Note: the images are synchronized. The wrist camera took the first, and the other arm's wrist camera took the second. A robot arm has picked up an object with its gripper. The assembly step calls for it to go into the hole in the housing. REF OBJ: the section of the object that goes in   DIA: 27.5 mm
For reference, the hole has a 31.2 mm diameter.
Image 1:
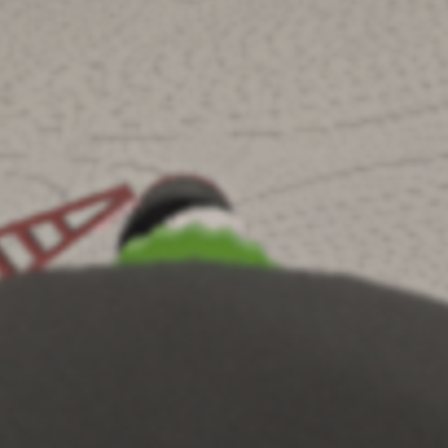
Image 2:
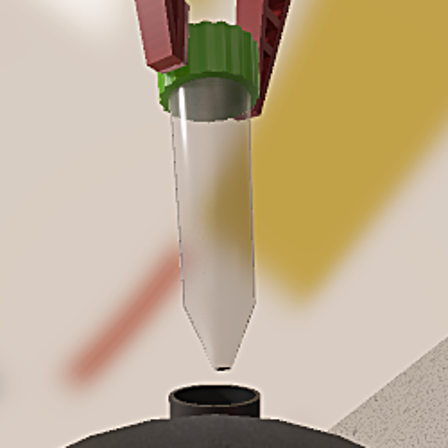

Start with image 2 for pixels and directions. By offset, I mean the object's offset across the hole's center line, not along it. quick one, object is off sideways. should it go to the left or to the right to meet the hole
to the left
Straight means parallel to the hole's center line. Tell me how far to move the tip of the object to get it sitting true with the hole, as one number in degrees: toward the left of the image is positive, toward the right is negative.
3°
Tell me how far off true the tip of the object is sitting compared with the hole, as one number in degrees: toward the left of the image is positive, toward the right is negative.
-3°
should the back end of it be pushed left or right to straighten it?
right
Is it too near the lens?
No
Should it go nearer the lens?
Yes
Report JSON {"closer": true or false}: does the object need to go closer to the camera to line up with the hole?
{"closer": true}
